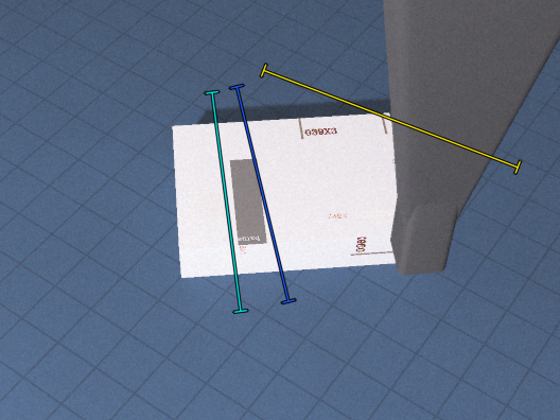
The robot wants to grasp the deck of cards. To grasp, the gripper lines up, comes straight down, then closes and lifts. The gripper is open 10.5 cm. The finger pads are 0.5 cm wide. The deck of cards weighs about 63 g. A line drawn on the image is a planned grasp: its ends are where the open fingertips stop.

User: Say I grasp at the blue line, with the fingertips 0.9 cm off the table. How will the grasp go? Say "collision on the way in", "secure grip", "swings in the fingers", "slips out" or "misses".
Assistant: secure grip
